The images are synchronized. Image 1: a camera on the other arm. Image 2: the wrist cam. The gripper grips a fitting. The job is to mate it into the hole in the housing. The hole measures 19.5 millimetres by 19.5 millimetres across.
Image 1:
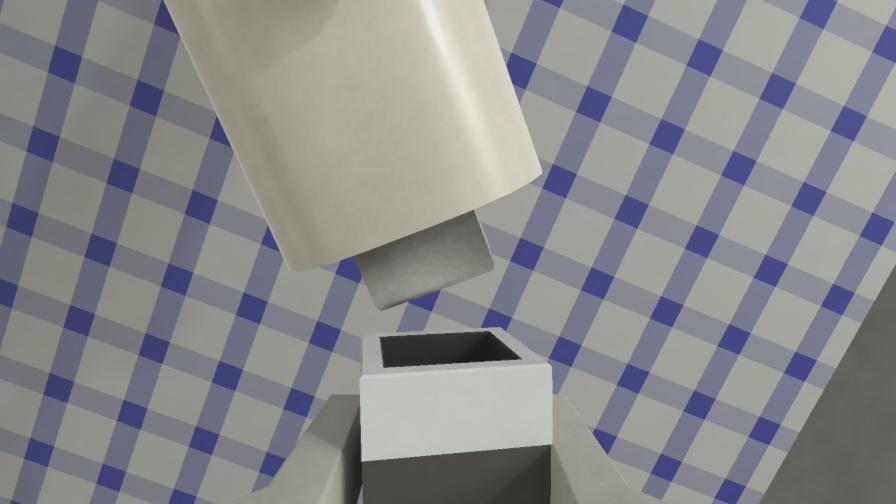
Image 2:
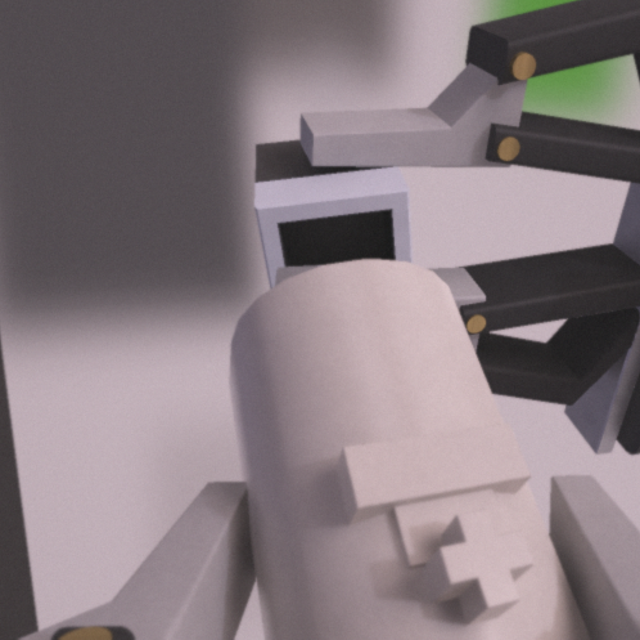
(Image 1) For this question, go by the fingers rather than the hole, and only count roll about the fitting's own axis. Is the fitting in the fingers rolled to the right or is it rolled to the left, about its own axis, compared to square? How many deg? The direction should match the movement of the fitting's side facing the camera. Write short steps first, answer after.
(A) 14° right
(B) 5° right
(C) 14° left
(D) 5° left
Across its tip, its midline runs from (389, 293) to (489, 256)
Square in the fingers, that would run from (389, 297) to (487, 254)
So it's rolled about 14° to the left
So: C
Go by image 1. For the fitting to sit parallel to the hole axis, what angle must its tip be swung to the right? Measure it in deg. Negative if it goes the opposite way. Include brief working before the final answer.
Tip at (439, 275)
30 mm back along its center line: (369, 103)
If it were straight, that would be at (435, 95)
The difference has a component of 64.7 px to the left
At about 6.2 px/mm, that's 64.7 / 6.2 = 10.4 mm
Its rear end leans asin(10.4 / 30) = 20° that way, so its tip points to the right
So: -20
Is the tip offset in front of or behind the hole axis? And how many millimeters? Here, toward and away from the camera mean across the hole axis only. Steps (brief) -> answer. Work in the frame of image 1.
Image 1: tip at (439, 275), hole at (443, 346)
Image 2: tip at (327, 301), hole at (341, 266)
Let g be the gap along the axis, d the offset away from image 1's camera, and s the offset to the right in image 1
s ≈ -0.6 mm
In image 1 it looks 11.8 mm out along the axis: 0.97 g + 0.24 d = 11.8
In image 2 it looks -3.5 mm across the axis (right is positive): -0.97 d + 0.23 s = -3.5
Solving: g = 11.3 mm, d = 3.5 mm
So: Behind, 3.5 mm
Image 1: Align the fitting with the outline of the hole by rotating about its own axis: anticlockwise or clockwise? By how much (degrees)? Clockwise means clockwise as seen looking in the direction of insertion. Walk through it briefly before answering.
Across its tip, its midline runs from (389, 293) to (489, 256)
Matched to the hole, that would run from (389, 296) to (487, 254)
So it's rolled about 12° clockwise
So: Anticlockwise, 12°
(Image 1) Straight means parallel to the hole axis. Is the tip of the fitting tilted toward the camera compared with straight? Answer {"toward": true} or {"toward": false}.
{"toward": false}
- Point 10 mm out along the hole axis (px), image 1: (442, 285)
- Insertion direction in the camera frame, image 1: [0.02, 1.00, 0.06]
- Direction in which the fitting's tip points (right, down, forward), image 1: [0.36, 0.91, 0.19]
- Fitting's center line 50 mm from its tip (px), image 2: (408, 607)
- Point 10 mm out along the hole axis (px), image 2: (347, 293)
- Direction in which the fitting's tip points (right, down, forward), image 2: [-0.27, -0.78, 0.56]
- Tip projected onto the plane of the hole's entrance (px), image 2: (322, 269)
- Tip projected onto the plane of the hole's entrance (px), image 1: (440, 342)
